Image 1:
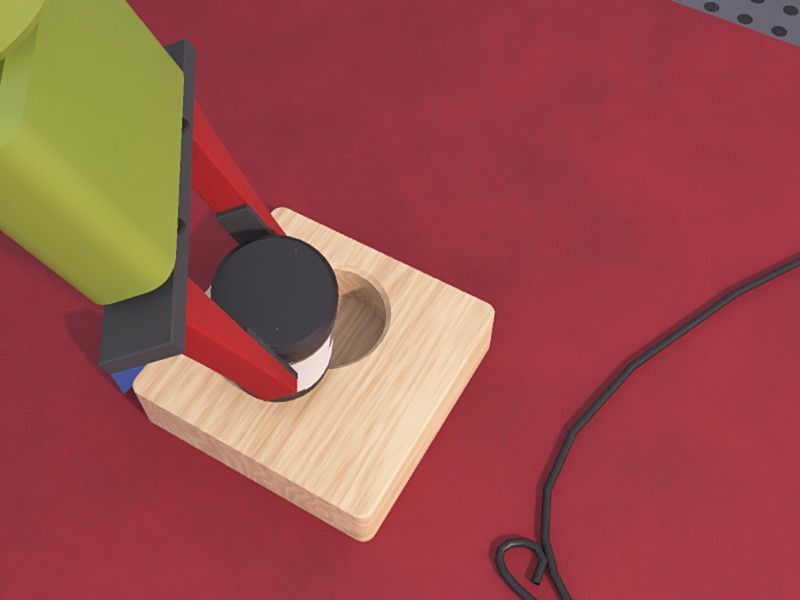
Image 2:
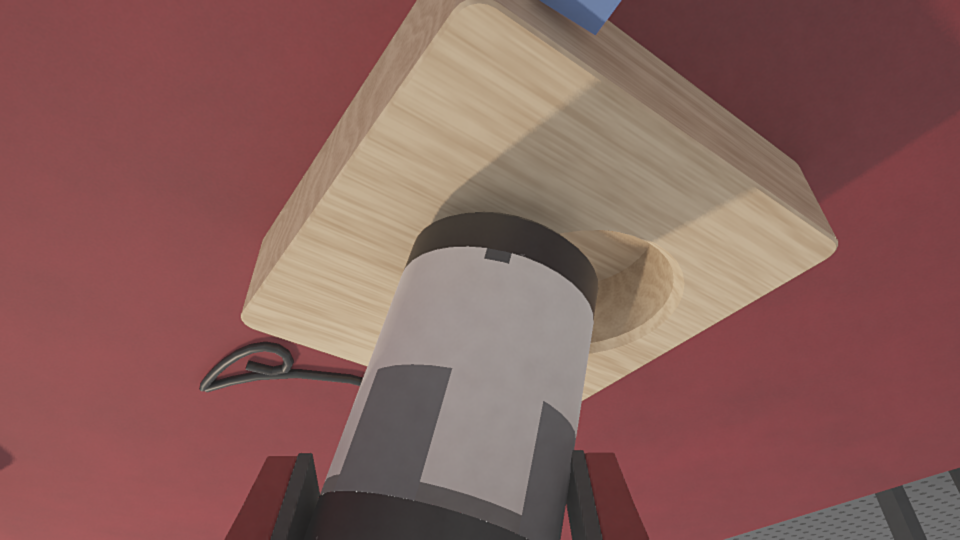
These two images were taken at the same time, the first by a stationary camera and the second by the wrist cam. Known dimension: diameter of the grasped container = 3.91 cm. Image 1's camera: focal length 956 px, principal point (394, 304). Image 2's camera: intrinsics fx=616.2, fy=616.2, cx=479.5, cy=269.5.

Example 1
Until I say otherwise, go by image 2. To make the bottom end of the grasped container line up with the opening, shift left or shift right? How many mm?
right, 15.6 mm

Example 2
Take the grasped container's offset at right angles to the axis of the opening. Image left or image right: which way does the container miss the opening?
Image left

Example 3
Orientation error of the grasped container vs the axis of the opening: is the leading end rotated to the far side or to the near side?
near side

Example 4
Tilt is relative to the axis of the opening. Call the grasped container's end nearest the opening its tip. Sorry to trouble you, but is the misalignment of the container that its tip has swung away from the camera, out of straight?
No

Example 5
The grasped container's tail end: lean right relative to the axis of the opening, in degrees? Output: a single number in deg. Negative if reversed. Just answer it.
-15

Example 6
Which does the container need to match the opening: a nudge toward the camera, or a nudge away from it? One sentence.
It needs a nudge away from the camera.

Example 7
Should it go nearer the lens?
No
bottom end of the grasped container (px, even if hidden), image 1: (277, 351)
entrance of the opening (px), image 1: (328, 313)
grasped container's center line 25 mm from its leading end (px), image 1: (276, 332)
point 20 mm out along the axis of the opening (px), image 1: (324, 285)
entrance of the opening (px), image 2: (579, 300)
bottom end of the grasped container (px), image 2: (505, 267)
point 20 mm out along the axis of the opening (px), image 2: (589, 373)
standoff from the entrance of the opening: 5.7 mm
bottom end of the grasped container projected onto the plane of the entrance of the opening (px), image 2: (504, 247)
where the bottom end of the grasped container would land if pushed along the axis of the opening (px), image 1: (279, 359)
